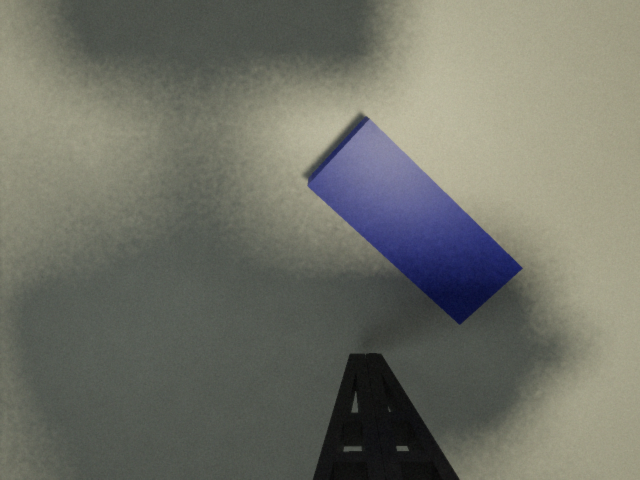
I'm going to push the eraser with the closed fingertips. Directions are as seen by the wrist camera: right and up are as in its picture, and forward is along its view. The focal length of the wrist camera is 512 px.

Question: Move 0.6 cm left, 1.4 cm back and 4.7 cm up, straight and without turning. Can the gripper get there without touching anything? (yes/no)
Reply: no
